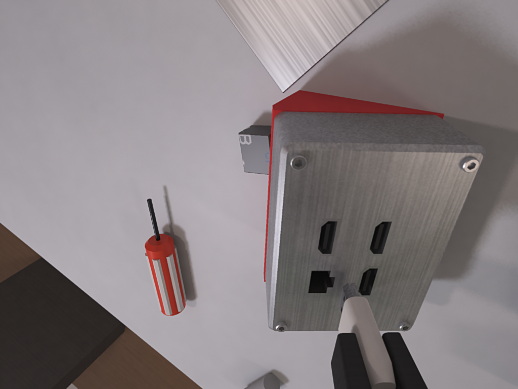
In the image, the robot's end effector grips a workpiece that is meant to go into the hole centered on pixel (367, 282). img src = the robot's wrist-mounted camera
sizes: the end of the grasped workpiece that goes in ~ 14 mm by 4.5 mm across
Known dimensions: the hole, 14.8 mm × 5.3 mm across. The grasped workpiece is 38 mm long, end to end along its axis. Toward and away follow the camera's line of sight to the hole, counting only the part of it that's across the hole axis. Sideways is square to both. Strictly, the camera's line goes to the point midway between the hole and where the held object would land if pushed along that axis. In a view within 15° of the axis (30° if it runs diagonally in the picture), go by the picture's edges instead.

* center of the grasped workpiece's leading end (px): (346, 295)
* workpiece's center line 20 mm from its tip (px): (361, 342)
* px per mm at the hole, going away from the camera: 1.8
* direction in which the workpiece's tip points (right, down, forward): [-0.03, -0.53, 0.85]
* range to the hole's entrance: 14.2 cm
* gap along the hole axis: 4 mm
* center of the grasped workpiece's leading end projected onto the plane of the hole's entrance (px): (343, 287)
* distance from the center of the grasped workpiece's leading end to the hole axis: 9 mm
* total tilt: 0°
